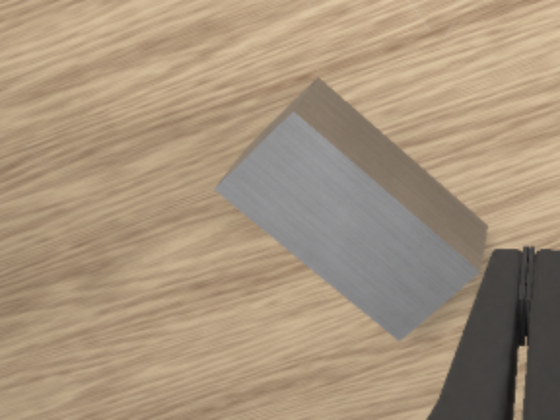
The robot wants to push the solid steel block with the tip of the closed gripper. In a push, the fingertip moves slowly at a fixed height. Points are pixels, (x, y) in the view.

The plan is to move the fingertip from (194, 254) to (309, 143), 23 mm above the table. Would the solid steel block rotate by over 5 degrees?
Yes
